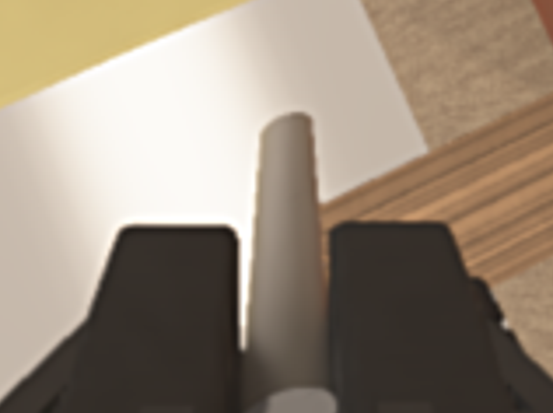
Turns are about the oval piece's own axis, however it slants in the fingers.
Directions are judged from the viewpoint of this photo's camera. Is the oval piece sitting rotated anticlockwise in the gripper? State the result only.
Yes

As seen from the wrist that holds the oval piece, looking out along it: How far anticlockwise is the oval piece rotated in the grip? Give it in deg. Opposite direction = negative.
21

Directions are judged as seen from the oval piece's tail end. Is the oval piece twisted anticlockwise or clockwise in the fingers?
Anticlockwise
